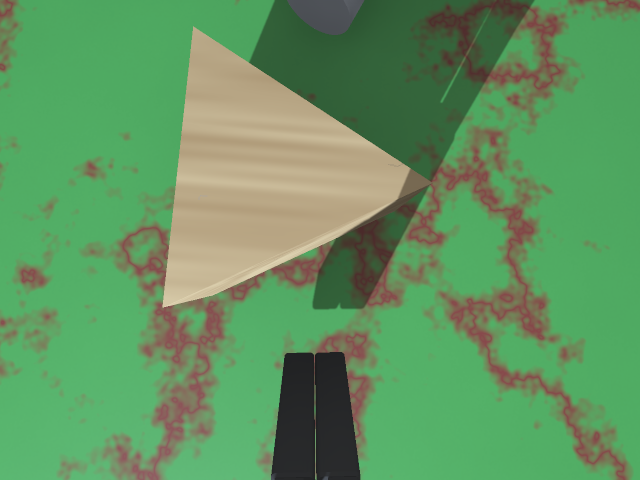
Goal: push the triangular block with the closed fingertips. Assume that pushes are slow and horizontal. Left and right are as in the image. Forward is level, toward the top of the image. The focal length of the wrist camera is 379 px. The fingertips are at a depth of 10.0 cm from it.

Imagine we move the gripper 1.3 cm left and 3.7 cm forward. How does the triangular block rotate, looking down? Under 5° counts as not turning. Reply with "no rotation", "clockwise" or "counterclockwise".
clockwise

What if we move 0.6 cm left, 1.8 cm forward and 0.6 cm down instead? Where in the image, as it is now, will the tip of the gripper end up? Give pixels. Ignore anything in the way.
[293, 291]

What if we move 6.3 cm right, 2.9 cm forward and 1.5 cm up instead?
[586, 249]
